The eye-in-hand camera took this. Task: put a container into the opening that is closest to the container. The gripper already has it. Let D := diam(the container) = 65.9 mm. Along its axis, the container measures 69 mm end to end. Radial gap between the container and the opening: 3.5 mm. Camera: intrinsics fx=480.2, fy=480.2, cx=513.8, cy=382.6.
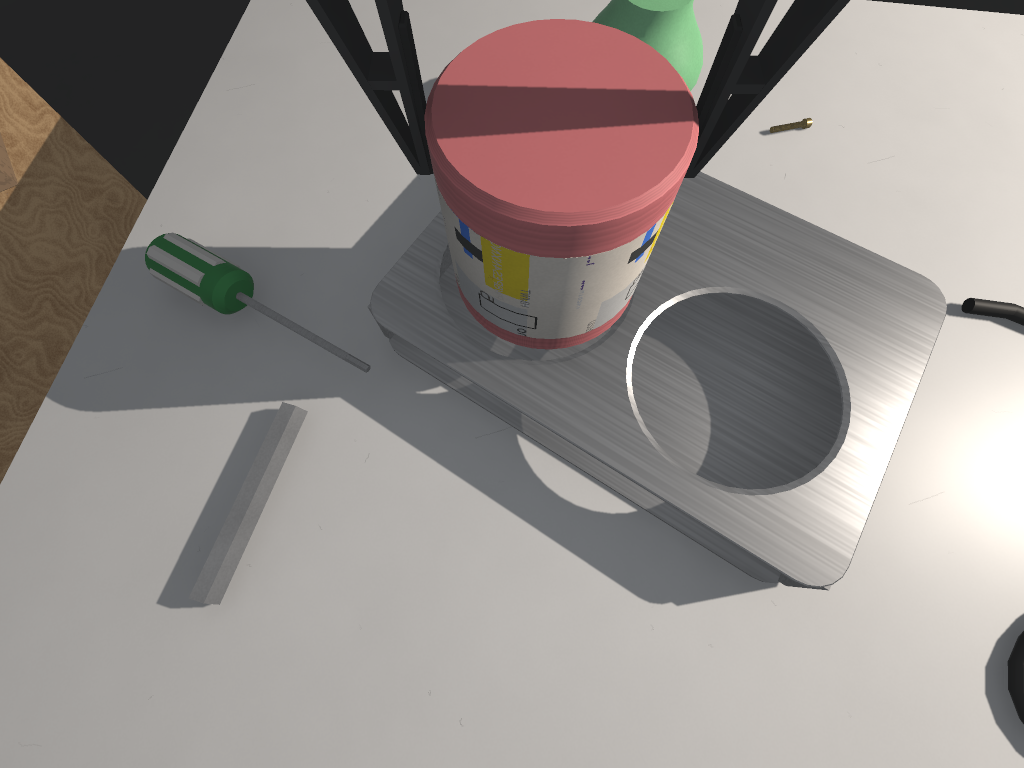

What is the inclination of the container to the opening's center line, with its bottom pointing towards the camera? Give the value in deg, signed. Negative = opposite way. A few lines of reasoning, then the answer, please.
If it were straight, the container would be seen about 33° from end-on
It's seen about 34° from end-on
Its upper end leans 34 - 33 = 1° away from the camera, so its bottom points towards the camera
So: +1
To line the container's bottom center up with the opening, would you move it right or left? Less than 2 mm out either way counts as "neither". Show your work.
Bottom at (545, 270), opening at (534, 271)
Gap along the axis ≈ 4.2 mm
Pushed straight in, it lands at (544, 276)
Its miss has a component of 10.2 px right
Scale that way ≈ 2.63 px/mm
Offset = 10.2 / 2.63 = 3.9 mm
So: Left
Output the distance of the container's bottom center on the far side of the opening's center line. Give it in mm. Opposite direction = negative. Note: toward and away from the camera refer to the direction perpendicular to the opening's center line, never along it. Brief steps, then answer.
Bottom at (545, 270), opening at (534, 271)
Gap along the axis ≈ 4.2 mm
Pushed straight in, it lands at (544, 276)
Its miss has a component of 4.6 px towards the camera
Scale that way ≈ 2.27 px/mm
Offset = 4.6 / 2.27 = 2.0 mm
So: -2.0
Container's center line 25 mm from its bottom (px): (549, 226)
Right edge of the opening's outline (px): (630, 278)
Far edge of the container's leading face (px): (550, 203)
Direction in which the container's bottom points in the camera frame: [0.00, 0.35, 0.94]
